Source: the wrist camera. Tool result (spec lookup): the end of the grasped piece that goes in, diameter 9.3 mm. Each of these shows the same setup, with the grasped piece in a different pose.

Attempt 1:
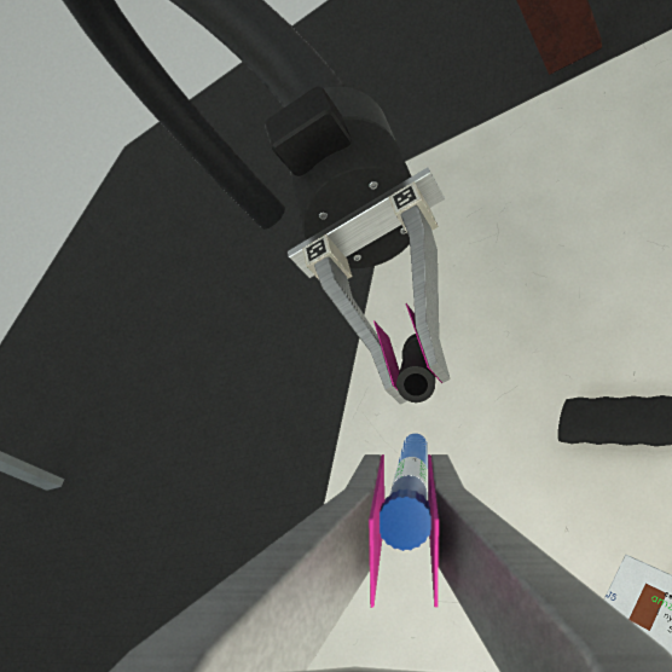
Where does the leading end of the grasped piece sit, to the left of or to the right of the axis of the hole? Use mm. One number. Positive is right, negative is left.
3.8

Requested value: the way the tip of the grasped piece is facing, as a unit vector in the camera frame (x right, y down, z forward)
[0.02, -0.07, 1.00]

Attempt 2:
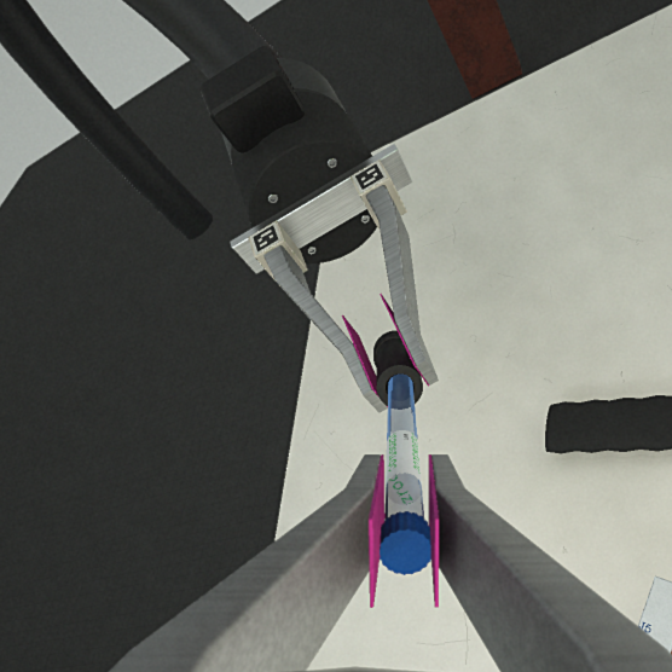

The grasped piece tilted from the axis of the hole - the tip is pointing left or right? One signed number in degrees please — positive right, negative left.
2

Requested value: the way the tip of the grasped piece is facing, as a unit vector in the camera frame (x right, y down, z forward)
[-0.04, -0.36, 0.93]

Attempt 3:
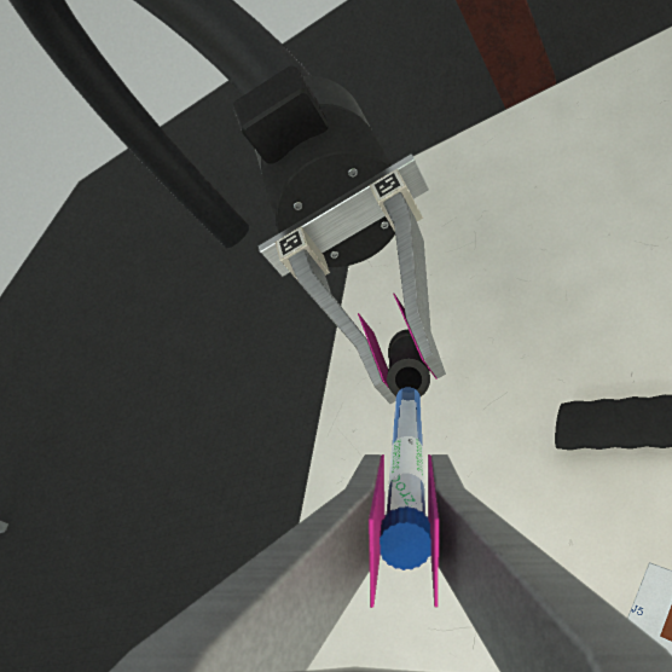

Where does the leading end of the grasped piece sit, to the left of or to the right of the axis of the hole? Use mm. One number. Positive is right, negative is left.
0.0

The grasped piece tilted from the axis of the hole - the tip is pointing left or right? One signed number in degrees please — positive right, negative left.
0

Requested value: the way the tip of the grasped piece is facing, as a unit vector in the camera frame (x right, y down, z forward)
[-0.01, -0.30, 0.95]

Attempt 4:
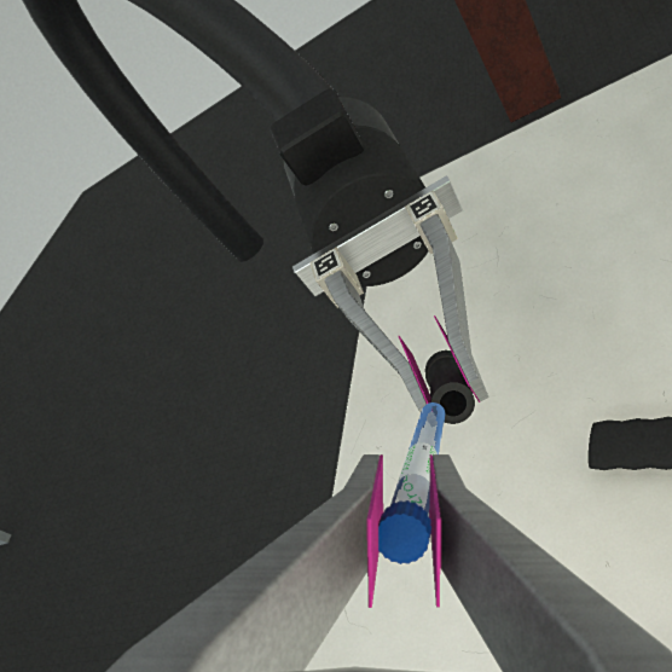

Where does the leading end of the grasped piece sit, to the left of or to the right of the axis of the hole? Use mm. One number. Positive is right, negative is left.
-8.6

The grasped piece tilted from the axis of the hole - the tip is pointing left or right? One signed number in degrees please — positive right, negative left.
5

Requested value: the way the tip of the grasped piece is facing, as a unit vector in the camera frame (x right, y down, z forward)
[0.09, -0.22, 0.97]

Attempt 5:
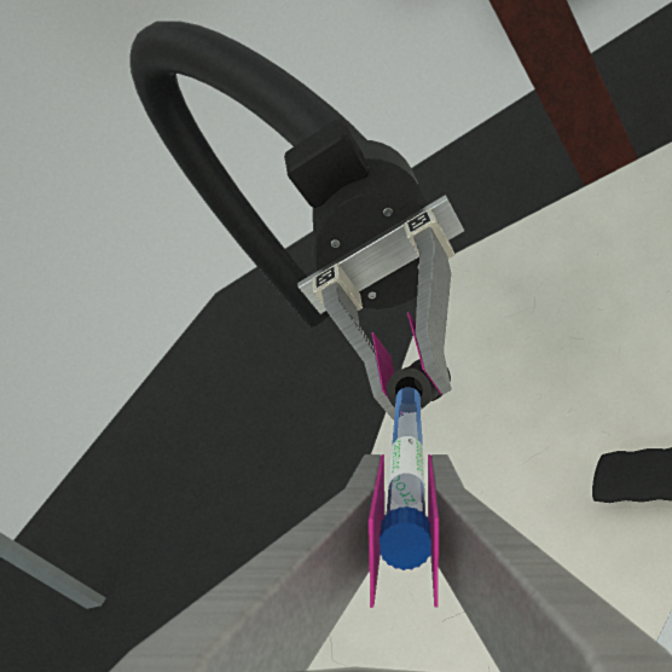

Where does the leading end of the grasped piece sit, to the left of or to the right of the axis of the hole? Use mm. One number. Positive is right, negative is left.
2.3

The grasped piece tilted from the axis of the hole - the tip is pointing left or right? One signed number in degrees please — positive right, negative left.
-10

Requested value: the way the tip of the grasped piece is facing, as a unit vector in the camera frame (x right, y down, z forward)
[-0.01, -0.30, 0.95]

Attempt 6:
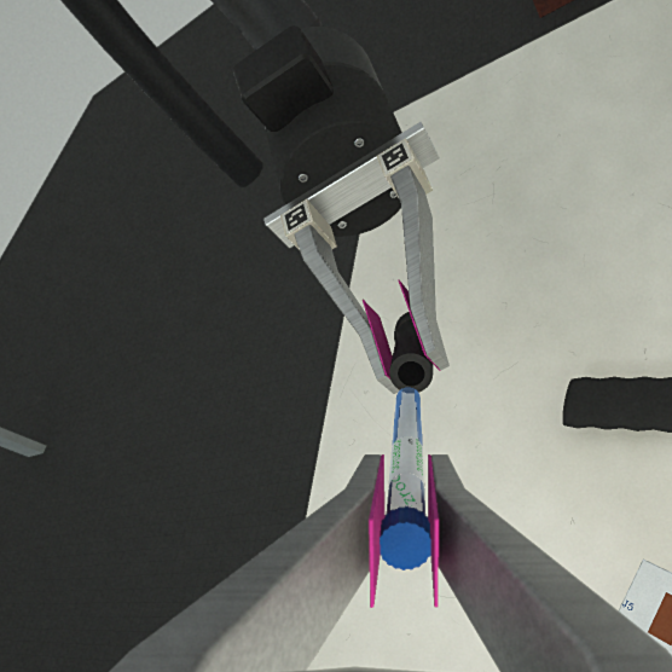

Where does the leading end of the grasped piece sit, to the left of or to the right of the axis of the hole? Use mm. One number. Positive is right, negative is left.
-0.1

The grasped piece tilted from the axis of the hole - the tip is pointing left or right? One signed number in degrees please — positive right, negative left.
-2

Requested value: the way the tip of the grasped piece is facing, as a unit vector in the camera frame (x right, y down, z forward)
[-0.01, -0.30, 0.95]
